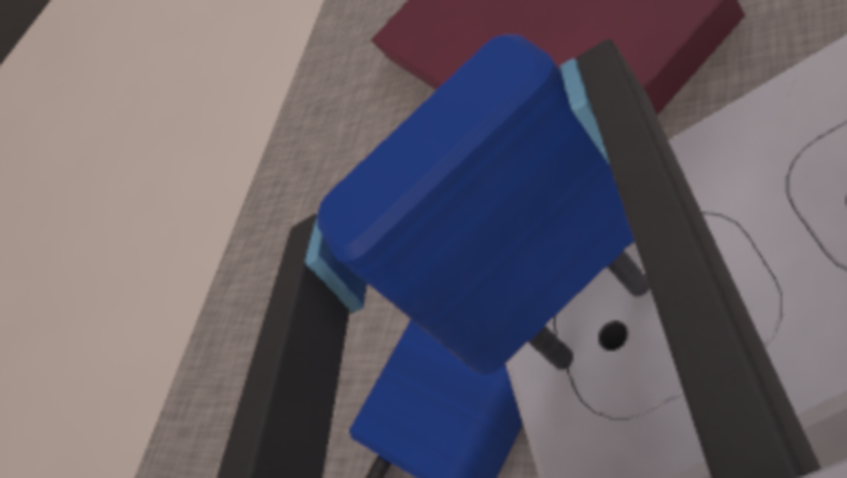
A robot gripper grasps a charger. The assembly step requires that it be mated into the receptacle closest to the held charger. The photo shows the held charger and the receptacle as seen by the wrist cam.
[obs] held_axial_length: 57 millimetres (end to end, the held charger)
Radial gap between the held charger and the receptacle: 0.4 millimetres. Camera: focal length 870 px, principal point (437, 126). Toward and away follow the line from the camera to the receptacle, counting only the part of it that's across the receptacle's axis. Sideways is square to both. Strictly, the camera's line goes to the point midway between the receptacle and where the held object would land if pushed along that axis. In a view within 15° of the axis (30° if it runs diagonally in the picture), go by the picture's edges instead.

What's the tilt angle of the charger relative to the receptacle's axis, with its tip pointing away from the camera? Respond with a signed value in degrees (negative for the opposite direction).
-2

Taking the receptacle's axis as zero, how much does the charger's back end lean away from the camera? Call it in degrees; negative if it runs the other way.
2

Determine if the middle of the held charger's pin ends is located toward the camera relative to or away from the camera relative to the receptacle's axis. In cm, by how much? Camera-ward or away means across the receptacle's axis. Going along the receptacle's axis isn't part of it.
Away, 0.5 cm

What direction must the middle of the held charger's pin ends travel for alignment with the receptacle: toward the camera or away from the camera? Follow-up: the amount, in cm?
Toward, 0.5 cm

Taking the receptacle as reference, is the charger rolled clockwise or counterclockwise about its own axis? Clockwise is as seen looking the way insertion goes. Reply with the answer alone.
Counterclockwise

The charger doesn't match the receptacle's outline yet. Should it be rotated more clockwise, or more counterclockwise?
It should be rotated more clockwise.

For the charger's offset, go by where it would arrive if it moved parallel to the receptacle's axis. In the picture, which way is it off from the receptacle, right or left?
left

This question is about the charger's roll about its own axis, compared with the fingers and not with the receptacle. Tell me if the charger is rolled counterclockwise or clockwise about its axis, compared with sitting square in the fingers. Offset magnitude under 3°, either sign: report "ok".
Counterclockwise
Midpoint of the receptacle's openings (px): (659, 310)
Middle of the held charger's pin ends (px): (602, 323)
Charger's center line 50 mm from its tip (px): (451, 165)
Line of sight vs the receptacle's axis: 34°
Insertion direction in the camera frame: [0.55, 0.57, 0.61]
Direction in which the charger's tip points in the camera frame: [0.56, 0.60, 0.58]

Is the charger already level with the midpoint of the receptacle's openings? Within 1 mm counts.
Yes
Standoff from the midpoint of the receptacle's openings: 0.1 cm
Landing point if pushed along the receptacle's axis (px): (604, 325)
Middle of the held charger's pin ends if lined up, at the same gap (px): (657, 308)
